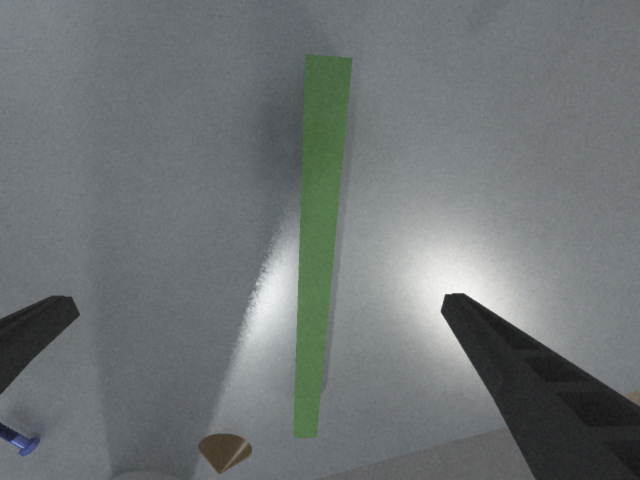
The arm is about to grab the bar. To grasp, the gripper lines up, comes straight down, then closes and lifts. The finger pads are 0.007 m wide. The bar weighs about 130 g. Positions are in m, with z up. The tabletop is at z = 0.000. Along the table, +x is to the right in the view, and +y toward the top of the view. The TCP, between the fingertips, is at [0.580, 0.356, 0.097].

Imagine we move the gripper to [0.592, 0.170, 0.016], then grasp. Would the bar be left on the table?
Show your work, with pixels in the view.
Open fingertips: [250, 419] and [372, 416]
Their height above the table: 0.016 m
Way in: clear.
The fingers overlap it by 0.015 m from their tips.
Width at the pads: 0.018 m
Once gripped, the pads press on it head-on.
Weight: about 130 g
Center of mass: [312, 295], 0.126 m horizontally from the middle of where it's gripped
The pads can hold that.
Answer: No

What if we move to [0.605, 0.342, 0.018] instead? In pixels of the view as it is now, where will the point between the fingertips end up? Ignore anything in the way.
[331, 231]
